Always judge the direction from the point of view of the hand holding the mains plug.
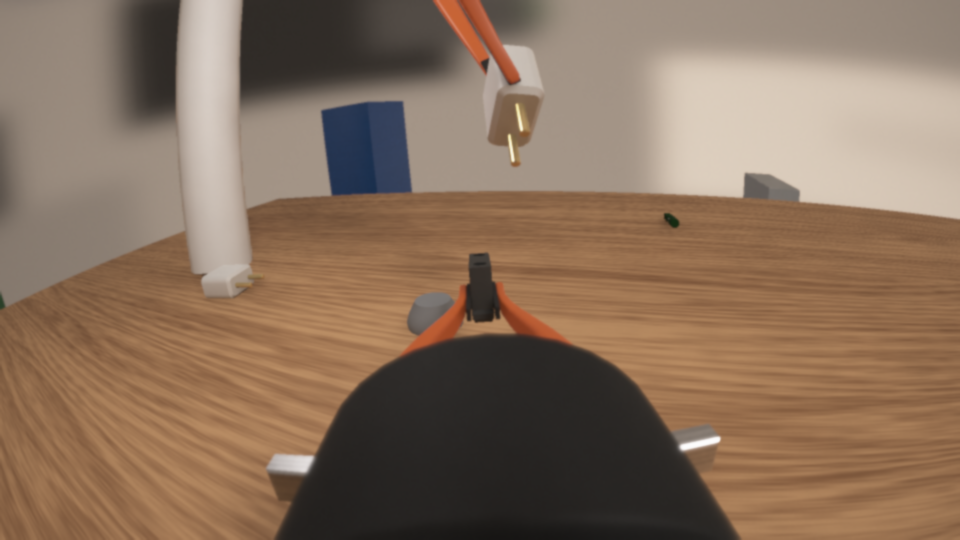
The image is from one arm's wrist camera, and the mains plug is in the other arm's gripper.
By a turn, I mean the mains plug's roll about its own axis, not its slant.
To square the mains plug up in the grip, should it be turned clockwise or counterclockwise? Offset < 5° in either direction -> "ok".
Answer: clockwise
